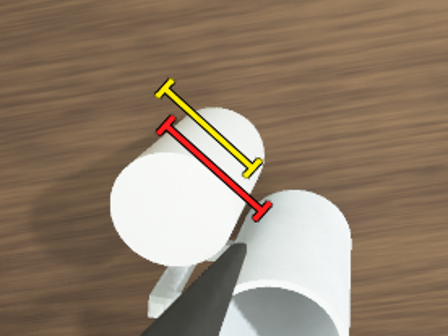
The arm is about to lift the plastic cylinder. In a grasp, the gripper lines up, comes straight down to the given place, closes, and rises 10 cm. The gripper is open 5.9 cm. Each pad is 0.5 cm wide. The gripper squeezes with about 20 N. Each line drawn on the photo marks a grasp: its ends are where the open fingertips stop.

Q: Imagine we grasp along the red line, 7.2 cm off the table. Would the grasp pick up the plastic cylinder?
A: No
